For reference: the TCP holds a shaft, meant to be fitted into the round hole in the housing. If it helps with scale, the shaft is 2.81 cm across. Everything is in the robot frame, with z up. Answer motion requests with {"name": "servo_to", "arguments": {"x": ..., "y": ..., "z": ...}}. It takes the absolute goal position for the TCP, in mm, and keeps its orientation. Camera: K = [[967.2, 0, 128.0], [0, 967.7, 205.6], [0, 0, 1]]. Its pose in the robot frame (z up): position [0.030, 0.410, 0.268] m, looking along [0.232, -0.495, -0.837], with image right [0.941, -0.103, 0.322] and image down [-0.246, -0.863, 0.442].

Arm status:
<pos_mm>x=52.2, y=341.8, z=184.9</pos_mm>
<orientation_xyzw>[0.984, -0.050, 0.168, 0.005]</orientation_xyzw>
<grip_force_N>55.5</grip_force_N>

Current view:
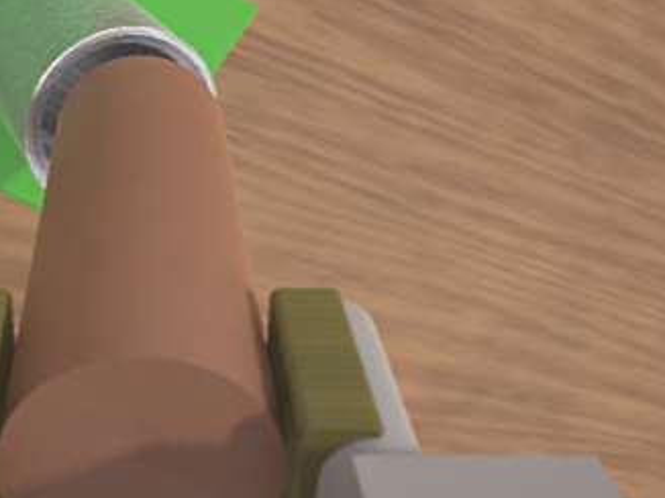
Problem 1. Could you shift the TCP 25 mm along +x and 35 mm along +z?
{"name": "servo_to", "arguments": {"x": 77.2, "y": 341.8, "z": 219.9}}
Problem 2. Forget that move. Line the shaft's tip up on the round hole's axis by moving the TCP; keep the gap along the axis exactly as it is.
{"name": "servo_to", "arguments": {"x": 51.0, "y": 341.8, "z": 184.9}}
